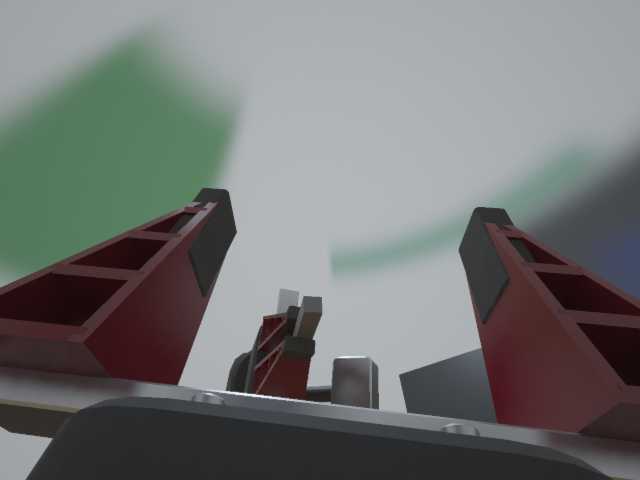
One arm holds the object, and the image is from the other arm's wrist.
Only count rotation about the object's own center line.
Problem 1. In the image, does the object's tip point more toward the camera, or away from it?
toward
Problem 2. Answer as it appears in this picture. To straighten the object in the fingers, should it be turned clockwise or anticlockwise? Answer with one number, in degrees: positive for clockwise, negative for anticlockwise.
4.0
